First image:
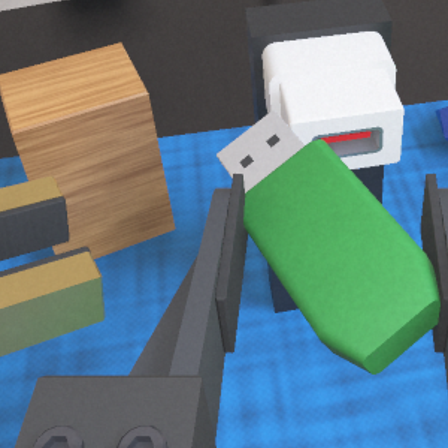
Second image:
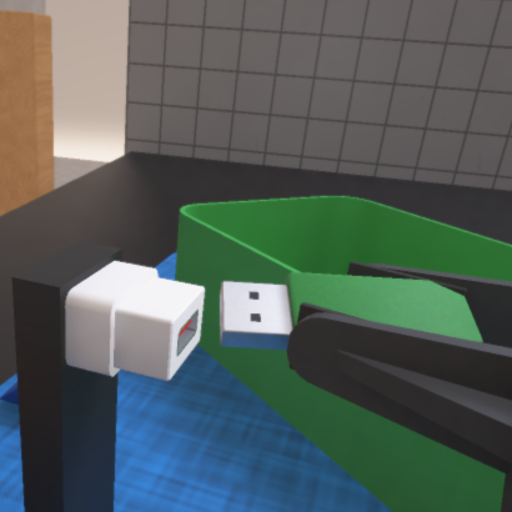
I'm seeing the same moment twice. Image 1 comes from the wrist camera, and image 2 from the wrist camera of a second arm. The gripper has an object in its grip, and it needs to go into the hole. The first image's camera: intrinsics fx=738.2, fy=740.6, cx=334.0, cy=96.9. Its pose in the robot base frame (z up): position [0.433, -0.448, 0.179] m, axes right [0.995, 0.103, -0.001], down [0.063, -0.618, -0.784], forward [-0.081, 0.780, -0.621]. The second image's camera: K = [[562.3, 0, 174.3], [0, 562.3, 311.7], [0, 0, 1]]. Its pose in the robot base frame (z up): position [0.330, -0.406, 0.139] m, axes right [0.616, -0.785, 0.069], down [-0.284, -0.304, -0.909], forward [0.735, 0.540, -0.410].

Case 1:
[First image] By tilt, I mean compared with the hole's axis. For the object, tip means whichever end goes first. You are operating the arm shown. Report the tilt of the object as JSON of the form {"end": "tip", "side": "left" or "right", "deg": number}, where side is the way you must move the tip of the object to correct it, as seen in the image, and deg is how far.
{"end": "tip", "side": "right", "deg": 19}
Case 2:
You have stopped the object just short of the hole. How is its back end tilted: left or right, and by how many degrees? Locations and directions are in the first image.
Right, 19°
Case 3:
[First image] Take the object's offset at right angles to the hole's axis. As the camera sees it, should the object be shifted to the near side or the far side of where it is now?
the far side
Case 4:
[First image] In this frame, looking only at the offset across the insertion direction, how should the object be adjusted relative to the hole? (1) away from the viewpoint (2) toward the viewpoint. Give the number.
1
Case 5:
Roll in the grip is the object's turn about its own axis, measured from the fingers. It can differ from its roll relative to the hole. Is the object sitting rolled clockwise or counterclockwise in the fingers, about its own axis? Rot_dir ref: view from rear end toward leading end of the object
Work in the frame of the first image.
counterclockwise
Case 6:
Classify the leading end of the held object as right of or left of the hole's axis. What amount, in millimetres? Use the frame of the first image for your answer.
left, 16 mm
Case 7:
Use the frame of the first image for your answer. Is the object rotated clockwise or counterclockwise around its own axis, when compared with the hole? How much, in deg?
counterclockwise, 24°
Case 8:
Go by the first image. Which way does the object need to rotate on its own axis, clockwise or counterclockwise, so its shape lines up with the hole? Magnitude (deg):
clockwise, 24°
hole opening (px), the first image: [347, 144]
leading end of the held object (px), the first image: [250, 138]
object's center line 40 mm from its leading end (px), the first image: [386, 313]
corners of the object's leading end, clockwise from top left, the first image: [214, 154], [273, 108], [284, 124], [227, 168]
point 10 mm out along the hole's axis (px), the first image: [359, 179]
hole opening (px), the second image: [187, 332]
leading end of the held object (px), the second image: [221, 312]
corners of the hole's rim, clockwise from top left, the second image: [197, 311], [195, 331], [177, 354], [179, 332]
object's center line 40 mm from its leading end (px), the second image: [443, 326]
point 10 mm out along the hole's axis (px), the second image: [230, 341]
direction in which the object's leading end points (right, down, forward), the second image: [-1.00, -0.06, -0.01]
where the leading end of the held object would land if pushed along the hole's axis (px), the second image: [160, 300]
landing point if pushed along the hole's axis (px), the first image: [242, 95]
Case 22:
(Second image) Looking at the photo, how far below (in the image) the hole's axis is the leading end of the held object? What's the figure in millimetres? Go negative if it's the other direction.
-5
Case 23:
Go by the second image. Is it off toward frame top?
Yes
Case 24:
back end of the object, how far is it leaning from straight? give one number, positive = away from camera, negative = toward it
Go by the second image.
+17°
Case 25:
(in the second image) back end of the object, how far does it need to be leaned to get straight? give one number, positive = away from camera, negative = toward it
-17°
